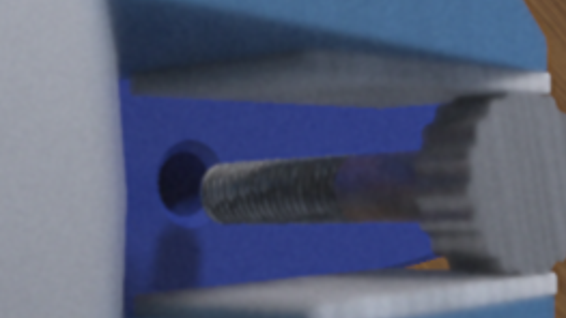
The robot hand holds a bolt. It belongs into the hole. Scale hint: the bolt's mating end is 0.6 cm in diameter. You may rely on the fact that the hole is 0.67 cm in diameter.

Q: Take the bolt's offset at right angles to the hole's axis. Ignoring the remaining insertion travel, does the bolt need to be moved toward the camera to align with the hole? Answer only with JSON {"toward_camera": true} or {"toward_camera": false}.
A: {"toward_camera": false}
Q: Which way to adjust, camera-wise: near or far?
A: Far.
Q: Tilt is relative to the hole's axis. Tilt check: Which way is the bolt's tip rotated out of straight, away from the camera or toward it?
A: The tip is rotated 2° away from the camera.
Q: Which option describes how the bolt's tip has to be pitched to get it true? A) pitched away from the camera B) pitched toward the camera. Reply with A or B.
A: B
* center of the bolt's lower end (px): (223, 193)
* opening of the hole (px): (191, 183)
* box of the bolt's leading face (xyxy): [198, 164, 247, 223]
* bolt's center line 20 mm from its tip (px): (370, 188)
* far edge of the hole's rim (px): (217, 183)
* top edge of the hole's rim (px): (190, 150)
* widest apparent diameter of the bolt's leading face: 60 px
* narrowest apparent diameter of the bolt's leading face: 48 px
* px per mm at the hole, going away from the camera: 7.9
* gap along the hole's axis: 7 mm
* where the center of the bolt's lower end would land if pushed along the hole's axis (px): (180, 195)
